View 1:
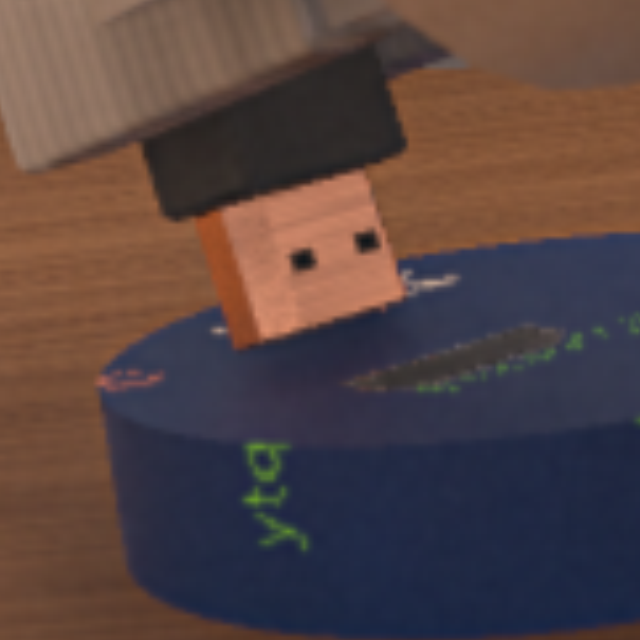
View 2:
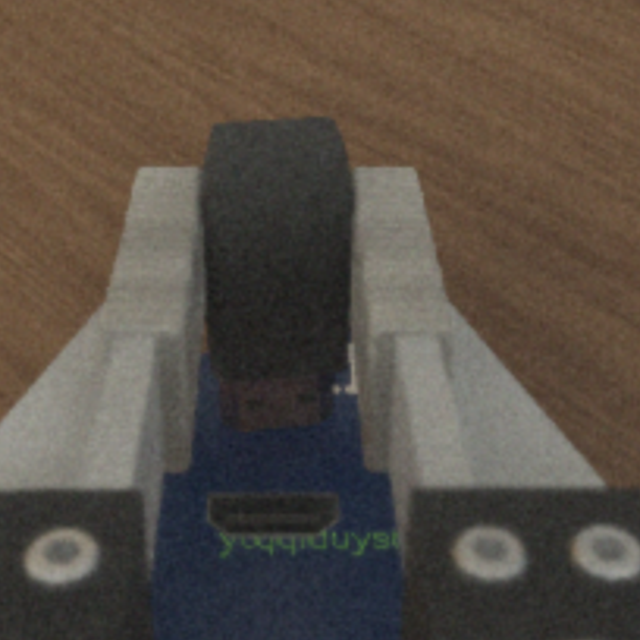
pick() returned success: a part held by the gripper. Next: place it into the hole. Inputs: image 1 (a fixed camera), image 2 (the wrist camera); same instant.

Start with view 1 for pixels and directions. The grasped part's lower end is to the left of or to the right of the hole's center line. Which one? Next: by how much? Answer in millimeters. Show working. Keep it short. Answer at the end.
Leading end at (333, 323), hole at (465, 359)
Gap along the axis ≈ 0.9 mm
Pushed straight in, it lands at (335, 337)
Its miss has a component of 124.2 px to the left
Scale that way ≈ 15.83 px/mm
Offset = 124.2 / 15.83 = 7.8 mm
Answer: left, 7.8 mm
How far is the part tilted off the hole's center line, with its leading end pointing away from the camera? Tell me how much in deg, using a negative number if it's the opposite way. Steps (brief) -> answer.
If it were straight, the part would be seen about 78° from end-on
It's seen about 90° from end-on
Its back end leans 90 - 78 = 12° further from the camera, so its leading end points nearer to the camera
Answer: -12
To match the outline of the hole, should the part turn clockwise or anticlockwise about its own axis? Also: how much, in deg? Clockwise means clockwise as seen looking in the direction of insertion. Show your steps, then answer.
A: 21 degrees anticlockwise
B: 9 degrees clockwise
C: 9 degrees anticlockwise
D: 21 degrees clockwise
Across its leading end, its midline runs from (259, 345) to (404, 301)
Matched to the hole, that would run from (249, 348) to (414, 298)
So it's rolled about 9° anticlockwise
Answer: B
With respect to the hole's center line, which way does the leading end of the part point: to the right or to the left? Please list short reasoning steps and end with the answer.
Leading end at (333, 323)
10 mm back along its center line: (284, 173)
If it were straight, that would be at (308, 170)
The difference has a component of 25.1 px to the left
At about 15.26 px/mm, that's 25.1 / 15.26 = 1.6 mm
Its back end leans asin(1.6 / 10) = 9° that way, so its leading end points to the right
Answer: right
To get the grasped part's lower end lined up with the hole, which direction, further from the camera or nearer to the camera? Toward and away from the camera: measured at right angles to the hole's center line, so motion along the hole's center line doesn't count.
nearer
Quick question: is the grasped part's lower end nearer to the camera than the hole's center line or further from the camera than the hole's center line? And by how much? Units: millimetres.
further, 10.7 mm
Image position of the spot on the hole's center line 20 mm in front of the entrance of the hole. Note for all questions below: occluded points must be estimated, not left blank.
(411, 37)
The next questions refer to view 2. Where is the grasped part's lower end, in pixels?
(277, 418)
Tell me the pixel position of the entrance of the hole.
(273, 515)
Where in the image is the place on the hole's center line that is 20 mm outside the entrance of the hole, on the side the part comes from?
(272, 407)
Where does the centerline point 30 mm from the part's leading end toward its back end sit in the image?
(276, 199)
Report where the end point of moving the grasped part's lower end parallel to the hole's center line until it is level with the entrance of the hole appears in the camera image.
(277, 422)
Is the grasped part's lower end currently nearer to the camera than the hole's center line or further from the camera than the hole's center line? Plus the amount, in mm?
further, 13.3 mm
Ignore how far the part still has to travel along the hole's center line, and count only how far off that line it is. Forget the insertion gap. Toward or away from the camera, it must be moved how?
Toward the camera
